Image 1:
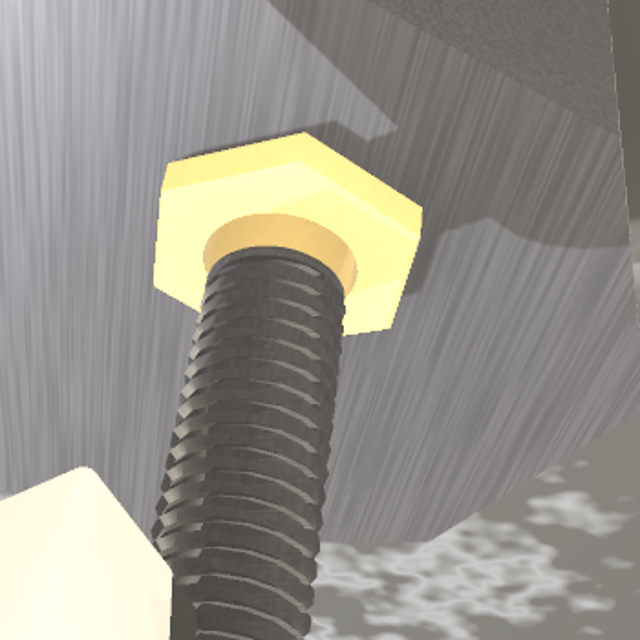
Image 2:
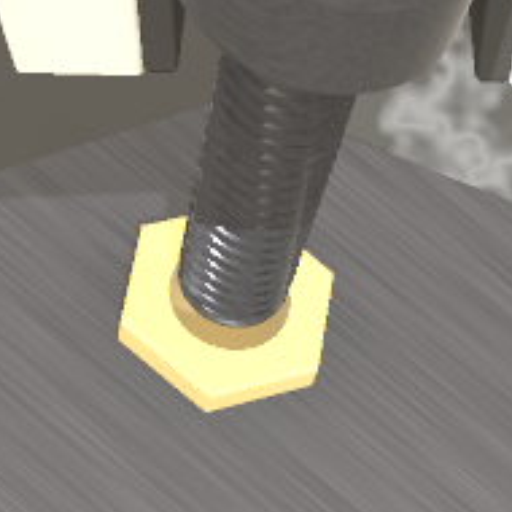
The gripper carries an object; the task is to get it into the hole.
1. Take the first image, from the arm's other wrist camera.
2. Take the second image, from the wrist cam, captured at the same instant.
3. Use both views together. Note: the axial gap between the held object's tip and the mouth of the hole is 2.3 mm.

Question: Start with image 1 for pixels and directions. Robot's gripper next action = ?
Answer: It's lined up and straight, so push it straight in.
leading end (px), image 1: (275, 289)
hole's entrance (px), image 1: (279, 266)
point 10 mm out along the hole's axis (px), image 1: (261, 382)
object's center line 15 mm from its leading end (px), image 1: (245, 478)
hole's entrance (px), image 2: (230, 295)
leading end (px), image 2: (232, 280)
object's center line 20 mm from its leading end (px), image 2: (273, 130)
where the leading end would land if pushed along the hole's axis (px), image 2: (228, 294)
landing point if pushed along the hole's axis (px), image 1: (279, 264)
